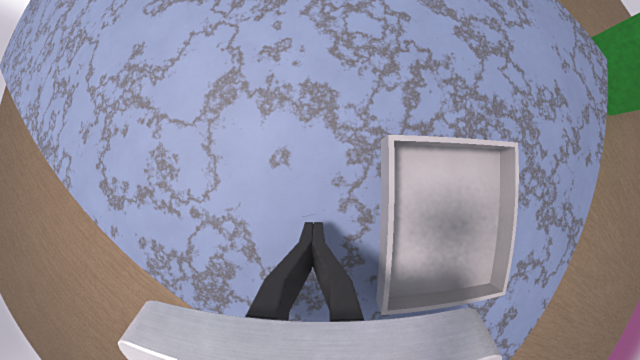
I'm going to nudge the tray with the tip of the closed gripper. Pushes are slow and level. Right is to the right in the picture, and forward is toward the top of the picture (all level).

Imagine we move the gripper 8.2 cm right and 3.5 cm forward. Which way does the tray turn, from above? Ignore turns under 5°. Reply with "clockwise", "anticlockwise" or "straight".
clockwise

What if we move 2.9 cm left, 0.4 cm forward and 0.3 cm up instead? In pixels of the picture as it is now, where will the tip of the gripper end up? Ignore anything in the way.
[274, 230]

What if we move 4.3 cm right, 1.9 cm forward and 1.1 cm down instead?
[369, 207]
